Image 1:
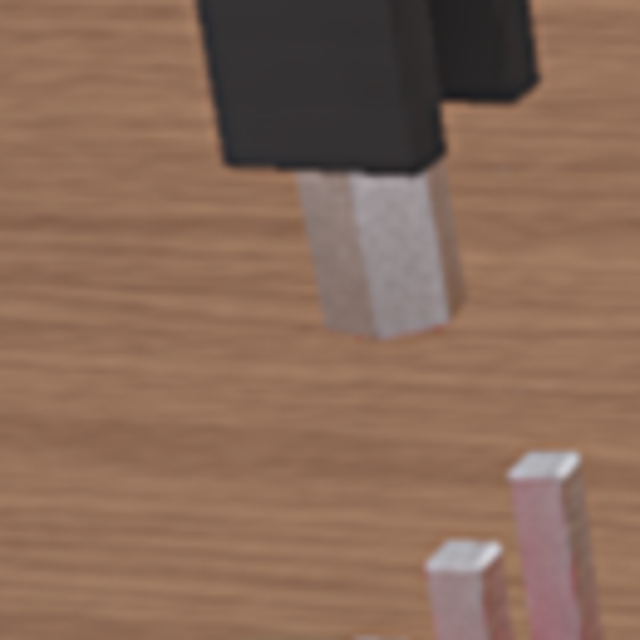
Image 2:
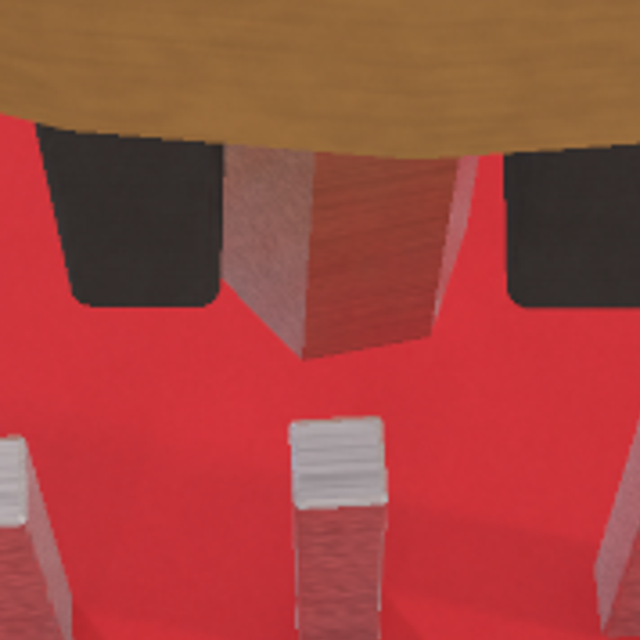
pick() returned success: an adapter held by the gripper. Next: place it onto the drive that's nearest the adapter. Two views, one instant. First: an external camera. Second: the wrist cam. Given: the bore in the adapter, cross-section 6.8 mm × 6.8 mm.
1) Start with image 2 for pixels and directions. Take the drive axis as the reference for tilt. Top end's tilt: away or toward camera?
away
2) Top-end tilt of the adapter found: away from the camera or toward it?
The top end is tilted 3° away from the camera.
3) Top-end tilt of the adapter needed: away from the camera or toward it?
The top end needs tilting 3° toward the camera.
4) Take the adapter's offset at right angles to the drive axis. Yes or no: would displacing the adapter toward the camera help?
Yes
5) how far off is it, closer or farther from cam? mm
farther, 3.5 mm
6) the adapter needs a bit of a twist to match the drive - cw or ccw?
cw
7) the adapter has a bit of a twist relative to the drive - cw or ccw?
ccw
